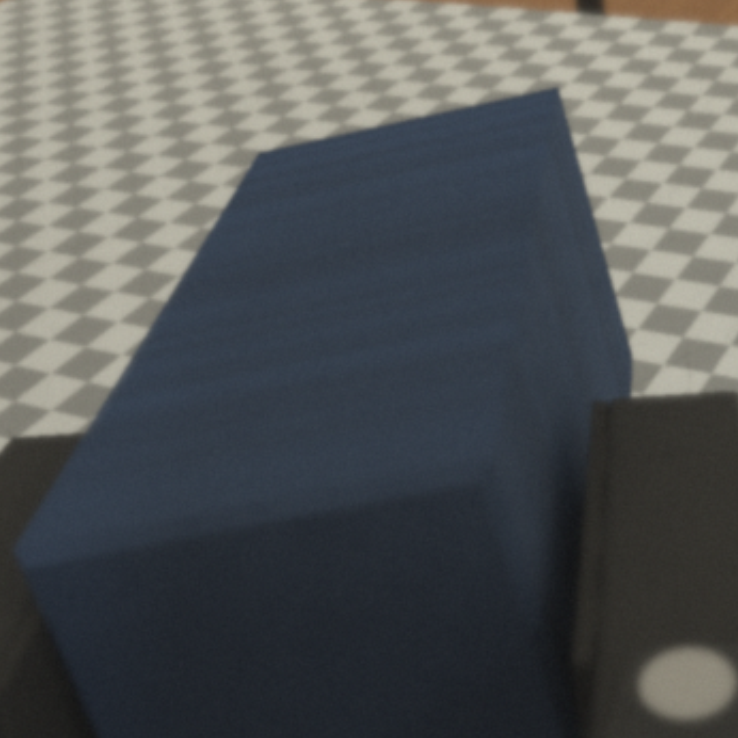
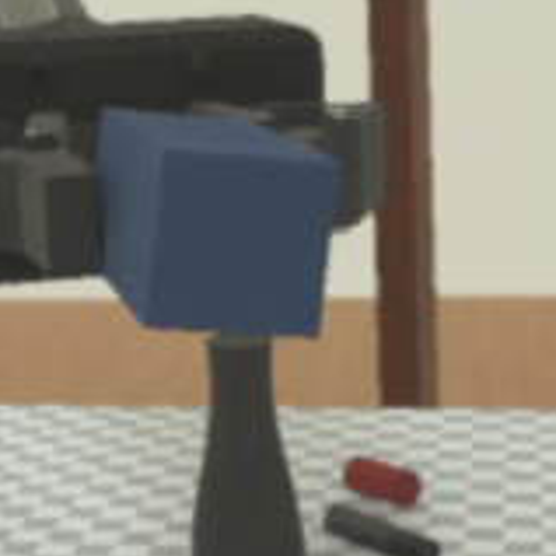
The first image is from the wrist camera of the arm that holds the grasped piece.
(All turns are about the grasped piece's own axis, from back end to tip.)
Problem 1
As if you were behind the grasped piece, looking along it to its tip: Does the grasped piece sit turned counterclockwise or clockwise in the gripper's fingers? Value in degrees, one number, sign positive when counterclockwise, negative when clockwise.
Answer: 8.6
